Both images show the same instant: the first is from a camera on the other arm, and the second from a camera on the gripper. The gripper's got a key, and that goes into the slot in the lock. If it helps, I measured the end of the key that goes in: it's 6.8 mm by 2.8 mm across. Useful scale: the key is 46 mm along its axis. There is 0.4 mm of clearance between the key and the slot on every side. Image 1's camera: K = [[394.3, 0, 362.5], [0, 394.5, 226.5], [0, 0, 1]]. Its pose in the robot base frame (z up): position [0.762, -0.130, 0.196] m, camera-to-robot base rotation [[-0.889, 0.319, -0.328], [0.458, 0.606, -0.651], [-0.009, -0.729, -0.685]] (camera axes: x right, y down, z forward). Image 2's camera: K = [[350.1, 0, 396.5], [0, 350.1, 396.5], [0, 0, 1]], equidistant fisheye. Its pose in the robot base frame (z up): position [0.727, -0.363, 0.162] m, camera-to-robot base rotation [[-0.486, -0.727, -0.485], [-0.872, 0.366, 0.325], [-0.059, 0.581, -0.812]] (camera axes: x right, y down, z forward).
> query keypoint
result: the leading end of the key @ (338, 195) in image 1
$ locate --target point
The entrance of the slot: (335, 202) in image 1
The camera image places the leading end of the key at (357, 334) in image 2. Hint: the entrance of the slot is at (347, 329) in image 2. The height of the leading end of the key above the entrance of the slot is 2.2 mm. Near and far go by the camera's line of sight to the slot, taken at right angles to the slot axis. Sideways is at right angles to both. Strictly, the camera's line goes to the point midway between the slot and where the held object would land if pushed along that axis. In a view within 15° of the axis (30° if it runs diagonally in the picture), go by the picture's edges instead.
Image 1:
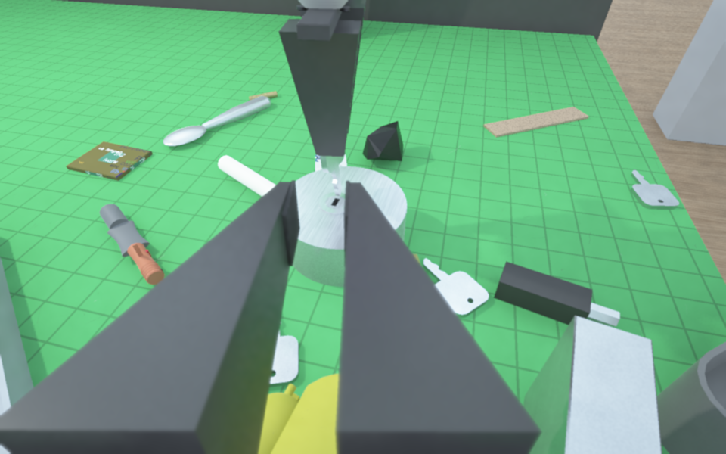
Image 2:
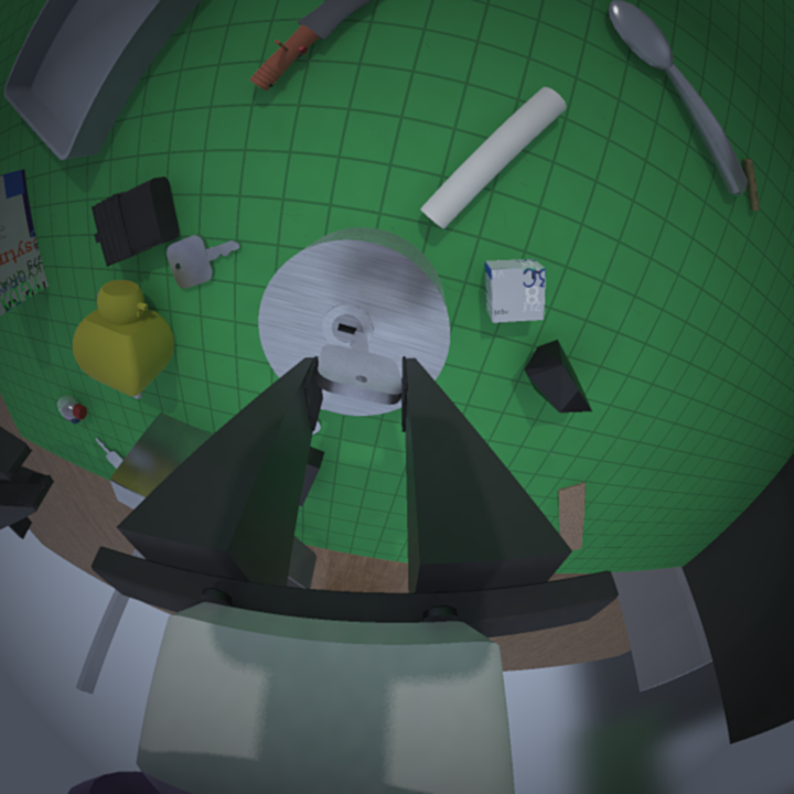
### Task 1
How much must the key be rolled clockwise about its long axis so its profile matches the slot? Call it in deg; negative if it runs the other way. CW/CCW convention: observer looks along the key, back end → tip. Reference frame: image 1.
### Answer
-2
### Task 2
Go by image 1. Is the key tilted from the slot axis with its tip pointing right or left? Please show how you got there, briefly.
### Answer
Tip at (338, 195)
20 mm back along its center line: (334, 166)
If it were straight, that would be at (336, 169)
The difference has a component of 1.7 px left
At about 1.64 px/mm, that's 1.7 / 1.64 = 1.0 mm
Its back end leans asin(1.0 / 20) = 3° that way, so its tip points right
Answer: Right
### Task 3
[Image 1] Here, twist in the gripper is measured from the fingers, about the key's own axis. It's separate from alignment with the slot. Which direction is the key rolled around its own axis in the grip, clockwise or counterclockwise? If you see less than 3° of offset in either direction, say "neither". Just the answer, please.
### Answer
Clockwise
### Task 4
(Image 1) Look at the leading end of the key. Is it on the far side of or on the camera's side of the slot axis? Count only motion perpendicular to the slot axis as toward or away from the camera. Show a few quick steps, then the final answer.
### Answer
Image 1: tip at (338, 195), slot at (335, 202)
Image 2: tip at (357, 334), slot at (347, 329)
Let g be the gap along the axis, d the offset away from image 1's camera, and s the offset to the right in image 1
s ≈ 2.0 mm
In image 1 it looks 4.5 mm out along the axis: 0.77 g + 0.64 d = 4.5
In image 2 it looks 0.4 mm out along the axis: 0.45 g - 0.48 d + 0.75 s = 0.4
Solving: g = 2.2 mm, d = 4.4 mm
Answer: Far side
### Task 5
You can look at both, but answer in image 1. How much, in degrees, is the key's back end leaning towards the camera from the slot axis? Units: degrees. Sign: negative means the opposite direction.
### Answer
-11
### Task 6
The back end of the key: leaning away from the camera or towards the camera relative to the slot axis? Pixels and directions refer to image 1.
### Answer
Away
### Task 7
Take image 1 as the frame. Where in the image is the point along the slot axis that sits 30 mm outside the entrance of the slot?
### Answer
(332, 162)
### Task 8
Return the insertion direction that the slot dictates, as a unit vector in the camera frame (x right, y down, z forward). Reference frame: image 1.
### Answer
[0.01, 0.73, 0.68]
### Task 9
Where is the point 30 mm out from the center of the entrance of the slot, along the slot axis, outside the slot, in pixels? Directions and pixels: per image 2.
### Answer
(330, 366)
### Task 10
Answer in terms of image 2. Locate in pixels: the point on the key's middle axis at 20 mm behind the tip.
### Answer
(358, 355)
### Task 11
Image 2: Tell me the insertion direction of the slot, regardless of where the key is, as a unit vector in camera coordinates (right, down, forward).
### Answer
[0.06, -0.58, 0.81]
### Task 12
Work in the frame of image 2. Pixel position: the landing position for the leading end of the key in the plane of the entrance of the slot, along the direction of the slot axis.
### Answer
(358, 332)
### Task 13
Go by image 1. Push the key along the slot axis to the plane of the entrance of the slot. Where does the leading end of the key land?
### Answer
(338, 197)
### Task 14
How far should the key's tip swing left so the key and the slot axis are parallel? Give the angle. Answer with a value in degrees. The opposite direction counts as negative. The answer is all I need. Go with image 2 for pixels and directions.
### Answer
-8
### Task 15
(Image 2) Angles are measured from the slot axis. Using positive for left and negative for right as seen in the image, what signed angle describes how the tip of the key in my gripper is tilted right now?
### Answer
8°
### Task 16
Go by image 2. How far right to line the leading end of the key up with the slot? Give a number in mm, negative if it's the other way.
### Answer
-4.8
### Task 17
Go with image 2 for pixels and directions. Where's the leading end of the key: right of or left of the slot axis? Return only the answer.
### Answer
Right
